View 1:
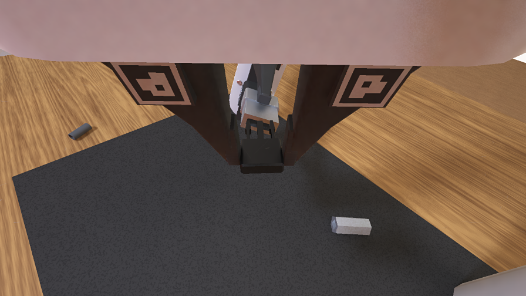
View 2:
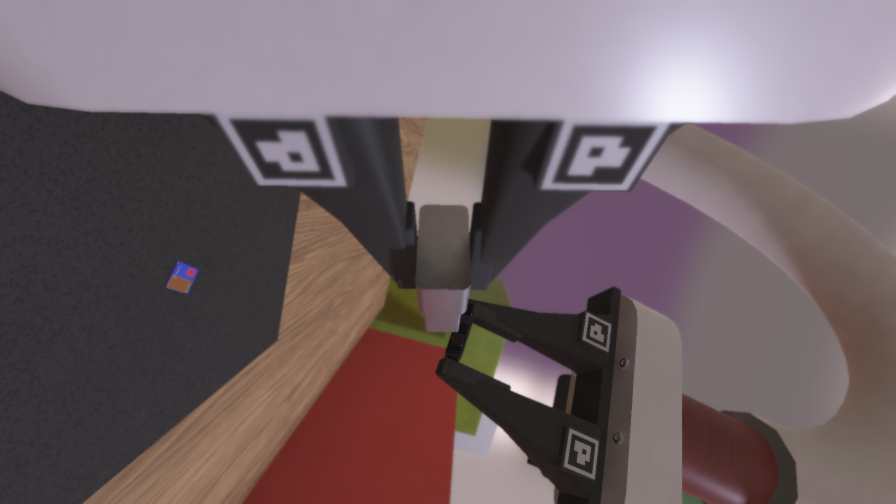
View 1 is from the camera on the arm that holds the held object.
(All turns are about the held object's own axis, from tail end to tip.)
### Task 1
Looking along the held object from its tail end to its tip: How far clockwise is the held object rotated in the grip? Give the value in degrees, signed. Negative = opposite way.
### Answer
0
